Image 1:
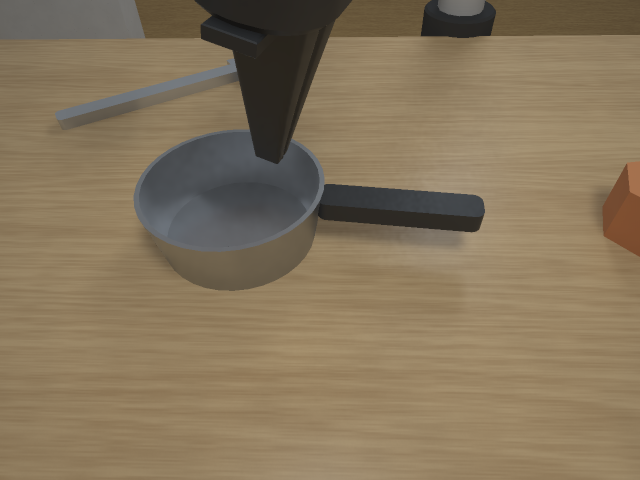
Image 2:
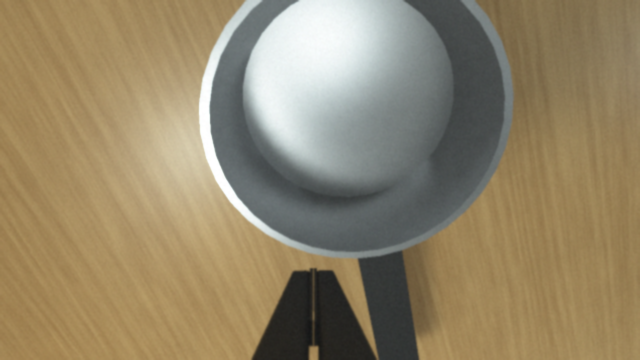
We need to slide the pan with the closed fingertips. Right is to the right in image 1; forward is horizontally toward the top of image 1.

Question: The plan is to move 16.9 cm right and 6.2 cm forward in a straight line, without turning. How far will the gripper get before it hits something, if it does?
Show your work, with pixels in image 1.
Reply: Path of the gripper's tip: [271, 154] to [535, 94]
Height above the table: 9.4 cm to 9.4 cm
Nothing is in the way.
Answer: All the way
